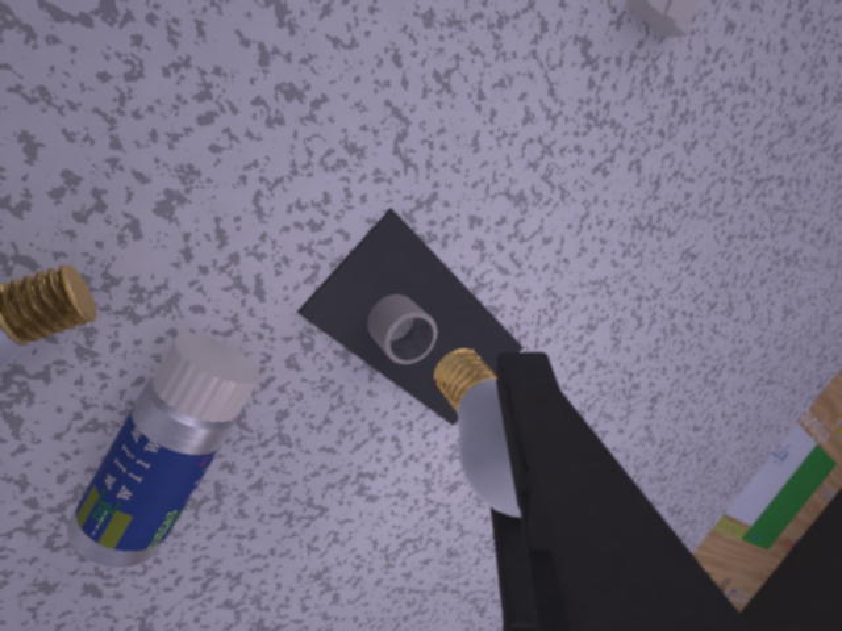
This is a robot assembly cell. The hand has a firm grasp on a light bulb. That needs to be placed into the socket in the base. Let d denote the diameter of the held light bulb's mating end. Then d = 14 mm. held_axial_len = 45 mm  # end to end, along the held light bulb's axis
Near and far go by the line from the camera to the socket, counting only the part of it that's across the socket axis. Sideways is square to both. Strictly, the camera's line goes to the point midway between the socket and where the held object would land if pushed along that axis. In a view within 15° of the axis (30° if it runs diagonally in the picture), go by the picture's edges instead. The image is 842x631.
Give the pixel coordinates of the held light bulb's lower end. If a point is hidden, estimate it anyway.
(455, 367)
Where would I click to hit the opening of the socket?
(412, 339)
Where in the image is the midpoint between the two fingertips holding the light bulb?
(516, 437)
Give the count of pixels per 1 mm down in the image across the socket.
3.3
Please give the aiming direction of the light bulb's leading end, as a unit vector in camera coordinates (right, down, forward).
[-0.43, -0.52, 0.73]
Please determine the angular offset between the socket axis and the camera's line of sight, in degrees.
37°
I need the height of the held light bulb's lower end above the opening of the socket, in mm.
20.0 mm
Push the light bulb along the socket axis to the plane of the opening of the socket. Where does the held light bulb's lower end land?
(423, 336)
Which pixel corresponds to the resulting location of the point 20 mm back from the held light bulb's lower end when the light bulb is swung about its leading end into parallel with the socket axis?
(496, 407)
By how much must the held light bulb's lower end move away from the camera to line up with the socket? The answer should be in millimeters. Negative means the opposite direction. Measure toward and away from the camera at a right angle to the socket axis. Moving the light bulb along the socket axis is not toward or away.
-2.2
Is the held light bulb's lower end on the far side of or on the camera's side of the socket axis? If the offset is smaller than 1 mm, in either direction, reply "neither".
far side
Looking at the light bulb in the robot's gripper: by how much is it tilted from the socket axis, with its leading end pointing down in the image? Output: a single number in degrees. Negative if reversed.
-5
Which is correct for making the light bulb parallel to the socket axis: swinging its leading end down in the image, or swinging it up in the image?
down
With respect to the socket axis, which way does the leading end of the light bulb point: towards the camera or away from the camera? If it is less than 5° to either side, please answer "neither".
towards
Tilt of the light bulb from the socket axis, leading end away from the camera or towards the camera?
towards
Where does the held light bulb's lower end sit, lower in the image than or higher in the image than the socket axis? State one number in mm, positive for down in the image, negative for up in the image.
-3.0
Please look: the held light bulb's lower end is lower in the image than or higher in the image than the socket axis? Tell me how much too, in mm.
higher, 3.0 mm
